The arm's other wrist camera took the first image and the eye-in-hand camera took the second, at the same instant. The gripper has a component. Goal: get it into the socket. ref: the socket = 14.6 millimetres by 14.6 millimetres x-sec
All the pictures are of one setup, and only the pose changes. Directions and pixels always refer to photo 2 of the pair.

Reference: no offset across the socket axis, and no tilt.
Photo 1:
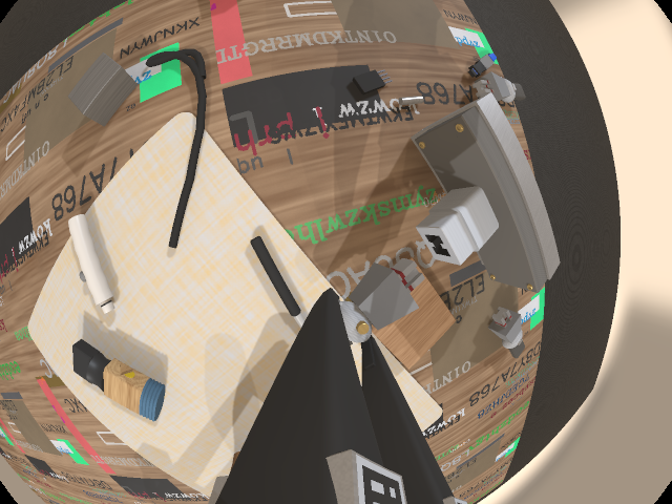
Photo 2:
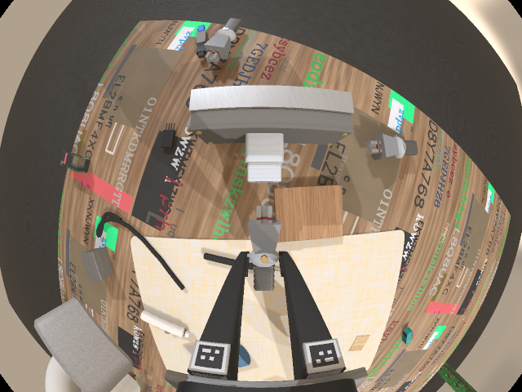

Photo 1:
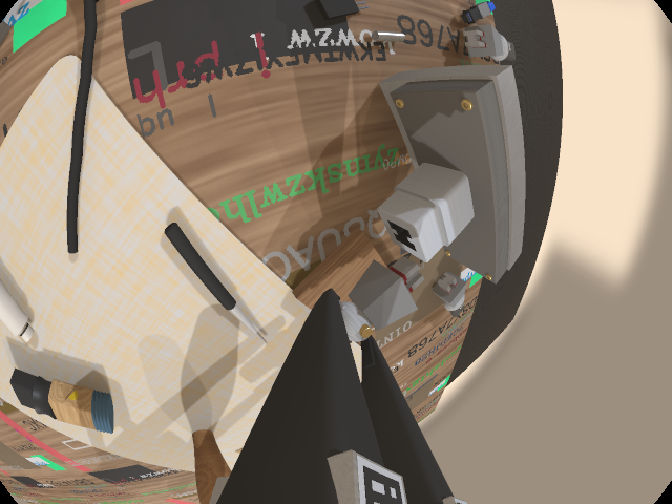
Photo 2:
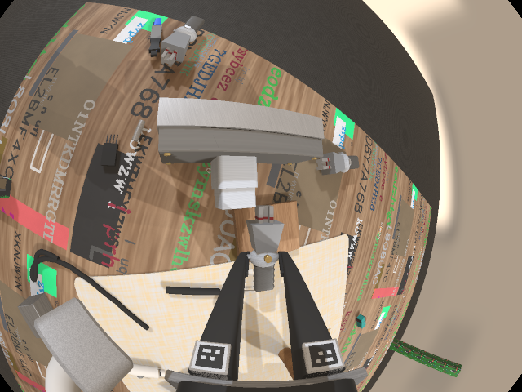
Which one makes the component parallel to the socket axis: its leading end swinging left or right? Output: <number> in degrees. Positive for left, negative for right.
2

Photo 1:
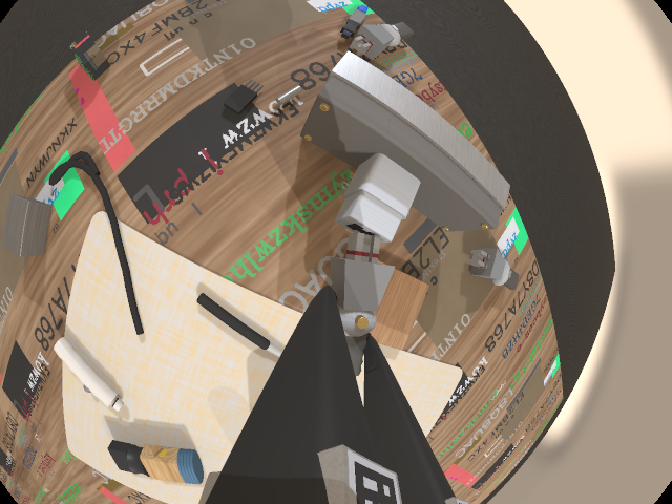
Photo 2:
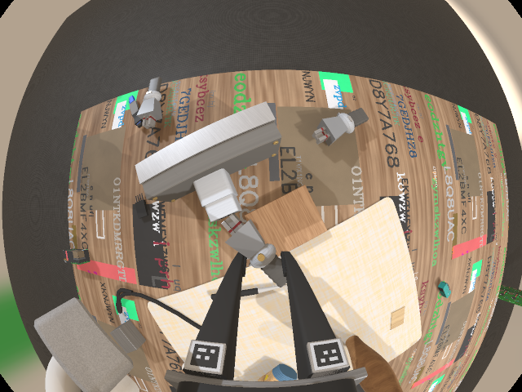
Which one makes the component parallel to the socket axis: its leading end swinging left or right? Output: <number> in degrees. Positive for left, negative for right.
-19

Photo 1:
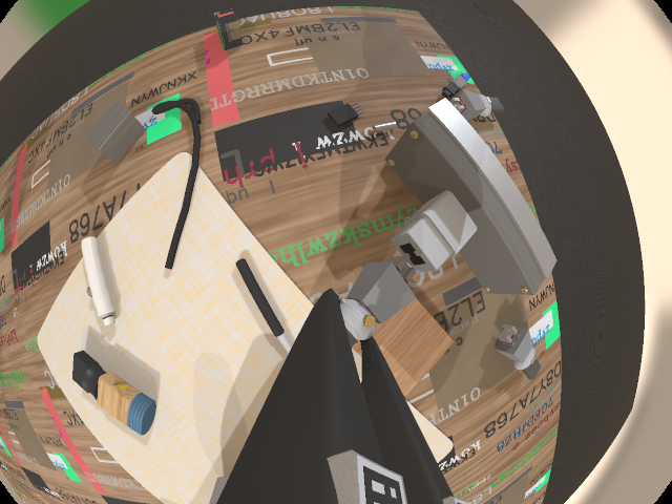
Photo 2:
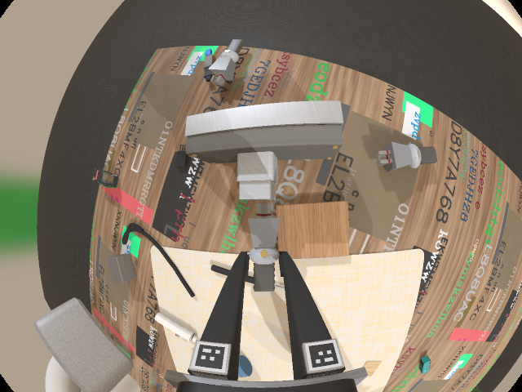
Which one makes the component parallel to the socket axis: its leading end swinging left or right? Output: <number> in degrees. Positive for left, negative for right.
0

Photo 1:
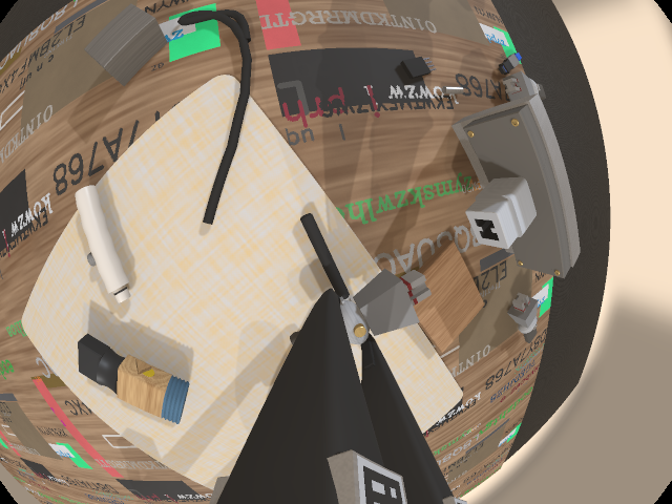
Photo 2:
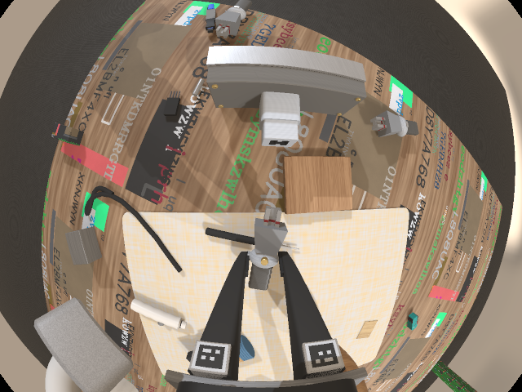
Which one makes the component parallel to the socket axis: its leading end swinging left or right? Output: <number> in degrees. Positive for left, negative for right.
10

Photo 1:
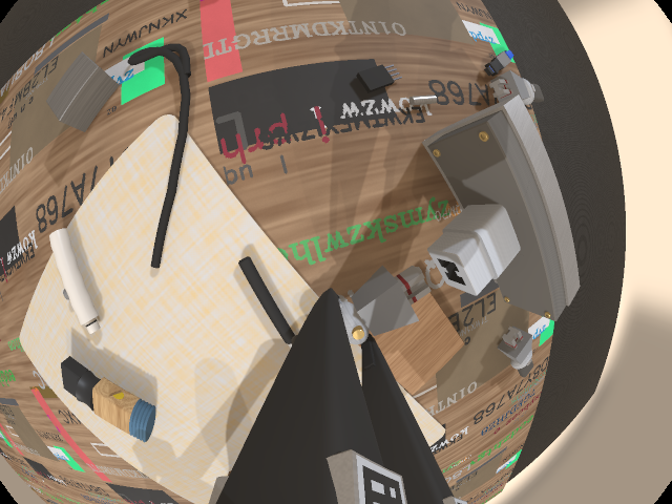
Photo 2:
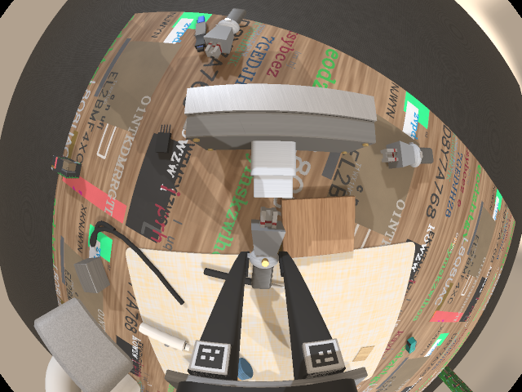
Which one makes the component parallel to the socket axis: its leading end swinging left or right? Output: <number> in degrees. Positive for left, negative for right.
5
